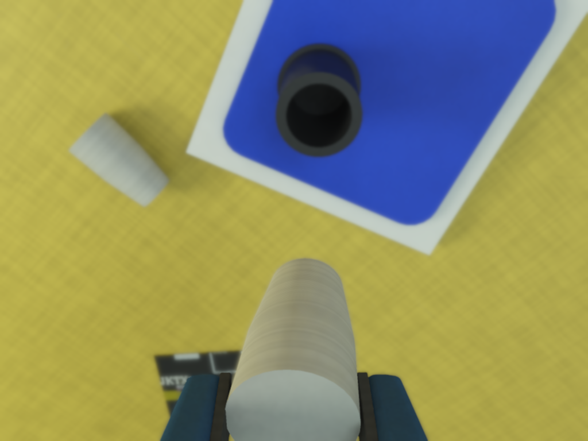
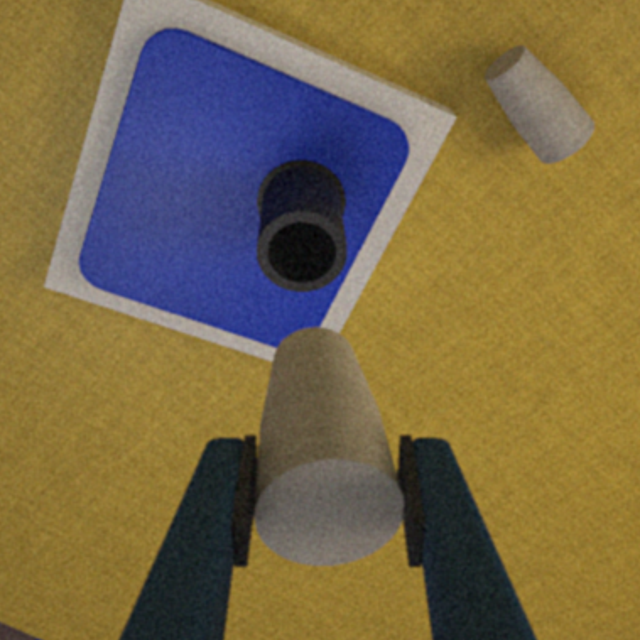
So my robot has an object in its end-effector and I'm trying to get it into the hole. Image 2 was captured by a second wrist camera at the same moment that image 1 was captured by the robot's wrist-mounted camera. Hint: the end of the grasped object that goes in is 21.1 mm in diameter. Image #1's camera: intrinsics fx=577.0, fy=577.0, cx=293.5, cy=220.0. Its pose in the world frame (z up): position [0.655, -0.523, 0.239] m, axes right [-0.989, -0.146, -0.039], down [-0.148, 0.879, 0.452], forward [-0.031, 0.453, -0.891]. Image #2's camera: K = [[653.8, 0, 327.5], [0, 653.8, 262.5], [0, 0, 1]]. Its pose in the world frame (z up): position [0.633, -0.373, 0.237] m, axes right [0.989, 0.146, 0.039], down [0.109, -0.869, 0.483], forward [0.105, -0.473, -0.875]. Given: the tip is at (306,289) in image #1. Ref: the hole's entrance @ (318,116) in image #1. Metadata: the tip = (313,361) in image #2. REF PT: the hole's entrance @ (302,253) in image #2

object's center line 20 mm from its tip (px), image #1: (300,348)
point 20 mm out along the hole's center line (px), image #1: (318,136)
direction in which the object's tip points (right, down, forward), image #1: [0.08, -0.47, 0.88]
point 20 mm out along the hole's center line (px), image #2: (302,285)
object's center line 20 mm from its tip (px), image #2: (321,430)
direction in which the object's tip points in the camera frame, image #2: [-0.08, -0.47, 0.88]
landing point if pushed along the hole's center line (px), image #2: (308,205)
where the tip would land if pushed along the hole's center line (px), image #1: (311,163)
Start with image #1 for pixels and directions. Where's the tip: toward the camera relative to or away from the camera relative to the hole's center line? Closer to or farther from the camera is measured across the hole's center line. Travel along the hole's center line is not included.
away
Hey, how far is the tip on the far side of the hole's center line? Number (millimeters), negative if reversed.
16.4
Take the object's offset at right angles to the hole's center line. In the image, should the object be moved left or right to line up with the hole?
Right
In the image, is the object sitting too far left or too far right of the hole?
Left
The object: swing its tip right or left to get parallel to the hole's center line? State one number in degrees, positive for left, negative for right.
2
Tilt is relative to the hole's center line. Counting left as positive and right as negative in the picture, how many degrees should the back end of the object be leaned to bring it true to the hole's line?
-2°
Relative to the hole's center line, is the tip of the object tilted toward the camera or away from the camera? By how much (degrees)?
1° toward
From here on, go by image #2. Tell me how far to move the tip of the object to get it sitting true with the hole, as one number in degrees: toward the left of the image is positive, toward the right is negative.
-2°
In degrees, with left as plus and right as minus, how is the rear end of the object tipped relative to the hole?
-2°
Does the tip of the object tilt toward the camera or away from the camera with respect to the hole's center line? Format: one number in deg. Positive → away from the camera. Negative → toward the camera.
1
